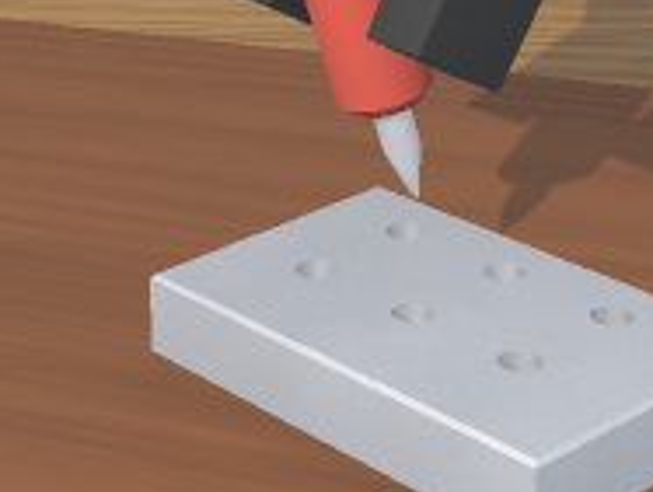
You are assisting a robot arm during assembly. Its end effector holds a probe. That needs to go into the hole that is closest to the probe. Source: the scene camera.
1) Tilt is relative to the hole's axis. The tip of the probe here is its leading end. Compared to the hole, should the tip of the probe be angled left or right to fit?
Left.

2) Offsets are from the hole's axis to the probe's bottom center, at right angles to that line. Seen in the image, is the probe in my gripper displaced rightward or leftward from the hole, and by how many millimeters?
Rightward, 1.4 mm
